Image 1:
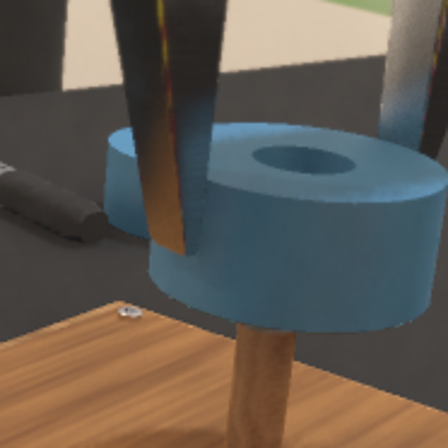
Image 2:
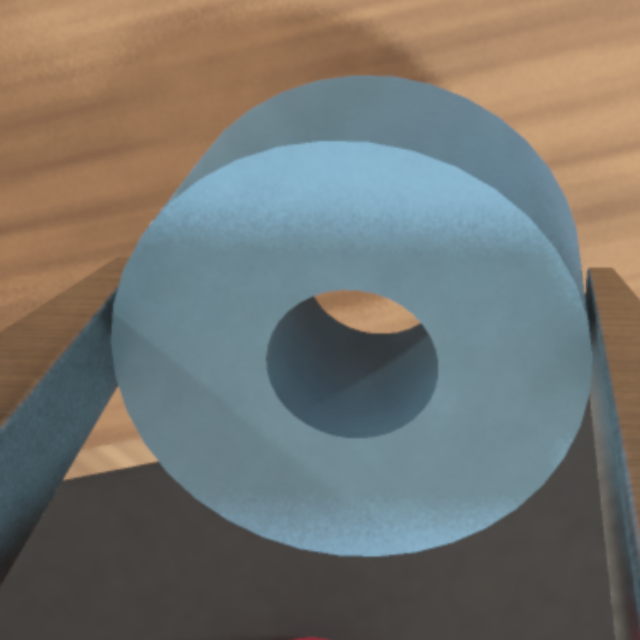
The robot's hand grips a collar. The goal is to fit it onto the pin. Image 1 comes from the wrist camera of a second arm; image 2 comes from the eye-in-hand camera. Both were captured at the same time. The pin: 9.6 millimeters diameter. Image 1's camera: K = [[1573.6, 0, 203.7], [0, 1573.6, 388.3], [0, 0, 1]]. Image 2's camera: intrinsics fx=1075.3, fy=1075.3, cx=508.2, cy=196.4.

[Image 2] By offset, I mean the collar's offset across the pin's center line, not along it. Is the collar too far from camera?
Yes
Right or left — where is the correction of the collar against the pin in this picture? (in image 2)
Left
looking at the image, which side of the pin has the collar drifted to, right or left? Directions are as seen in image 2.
right
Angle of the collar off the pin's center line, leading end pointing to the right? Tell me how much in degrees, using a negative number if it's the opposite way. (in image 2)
0
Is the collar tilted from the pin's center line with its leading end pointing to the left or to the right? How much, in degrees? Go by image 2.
0 deg
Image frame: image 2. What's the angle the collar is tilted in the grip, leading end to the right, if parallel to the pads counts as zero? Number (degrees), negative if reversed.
0
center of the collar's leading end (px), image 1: (289, 282)
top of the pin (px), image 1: (267, 322)
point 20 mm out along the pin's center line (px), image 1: (282, 203)
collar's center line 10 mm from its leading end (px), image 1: (296, 221)
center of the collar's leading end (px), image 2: (378, 269)
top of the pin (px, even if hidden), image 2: (380, 215)
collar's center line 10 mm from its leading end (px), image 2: (366, 314)
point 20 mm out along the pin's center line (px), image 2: (357, 297)
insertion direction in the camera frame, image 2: [0.00, -0.39, 0.92]
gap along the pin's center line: 8 mm
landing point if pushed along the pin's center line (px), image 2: (385, 239)
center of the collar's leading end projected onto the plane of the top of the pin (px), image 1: (283, 328)
